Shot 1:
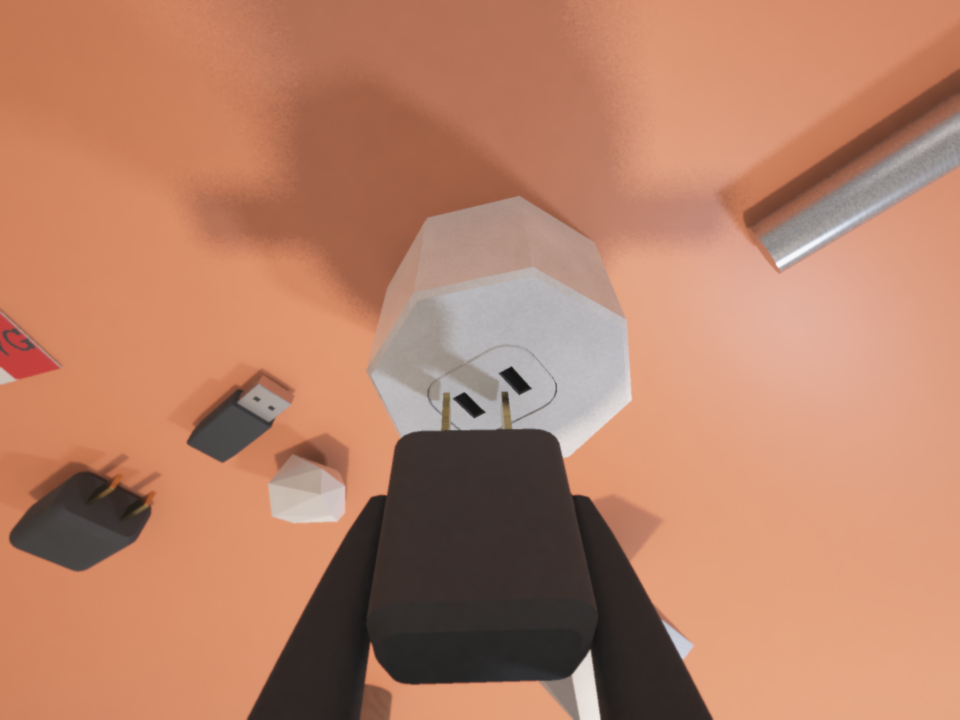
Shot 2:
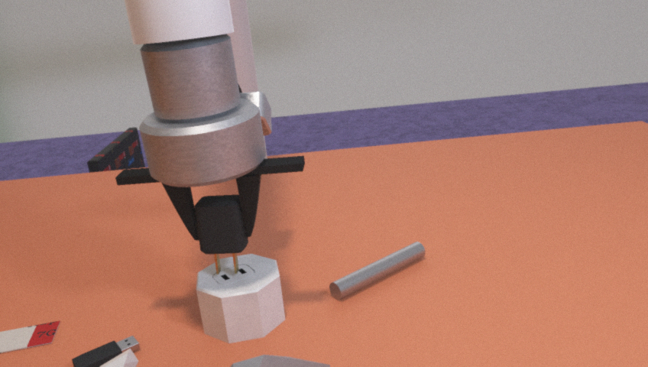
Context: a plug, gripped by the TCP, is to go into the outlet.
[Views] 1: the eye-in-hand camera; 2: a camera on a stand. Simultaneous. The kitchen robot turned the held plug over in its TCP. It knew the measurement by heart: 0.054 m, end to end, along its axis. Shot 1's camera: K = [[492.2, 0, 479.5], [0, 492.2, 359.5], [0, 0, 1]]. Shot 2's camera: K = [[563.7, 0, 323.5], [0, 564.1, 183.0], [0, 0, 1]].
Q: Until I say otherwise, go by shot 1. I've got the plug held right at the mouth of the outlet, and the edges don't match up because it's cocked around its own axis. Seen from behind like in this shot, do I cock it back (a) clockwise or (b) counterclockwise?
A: b
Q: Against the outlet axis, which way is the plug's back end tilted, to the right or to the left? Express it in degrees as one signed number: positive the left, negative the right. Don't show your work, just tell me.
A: -1.0
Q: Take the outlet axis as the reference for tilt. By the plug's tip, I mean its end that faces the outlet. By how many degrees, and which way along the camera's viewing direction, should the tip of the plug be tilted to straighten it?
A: 4.6° toward the camera
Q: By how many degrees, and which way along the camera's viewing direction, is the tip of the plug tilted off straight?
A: 4.6° away from the camera
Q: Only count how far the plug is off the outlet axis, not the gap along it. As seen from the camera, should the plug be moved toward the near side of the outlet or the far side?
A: near
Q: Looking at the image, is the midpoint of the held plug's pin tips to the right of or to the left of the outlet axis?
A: Left
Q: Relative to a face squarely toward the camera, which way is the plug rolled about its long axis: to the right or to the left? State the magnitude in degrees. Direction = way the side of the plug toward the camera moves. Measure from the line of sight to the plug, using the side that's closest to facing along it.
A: 0.9° right
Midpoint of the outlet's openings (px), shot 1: [491, 393]
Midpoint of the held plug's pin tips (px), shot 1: [475, 402]
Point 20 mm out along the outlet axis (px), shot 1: [494, 464]
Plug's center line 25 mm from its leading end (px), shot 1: [478, 490]
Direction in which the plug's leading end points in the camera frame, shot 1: [-0.03, -0.57, 0.82]
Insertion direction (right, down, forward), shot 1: [-0.01, -0.64, 0.77]
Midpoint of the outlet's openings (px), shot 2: [233, 274]
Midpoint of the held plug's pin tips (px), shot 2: [227, 272]
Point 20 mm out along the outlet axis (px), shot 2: [229, 248]
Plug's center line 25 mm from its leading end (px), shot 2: [223, 238]
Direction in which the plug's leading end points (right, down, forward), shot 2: [0.07, 0.96, 0.26]
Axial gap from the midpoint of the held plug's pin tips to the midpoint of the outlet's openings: 2 mm
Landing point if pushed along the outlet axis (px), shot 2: [228, 274]
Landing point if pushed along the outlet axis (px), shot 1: [475, 396]
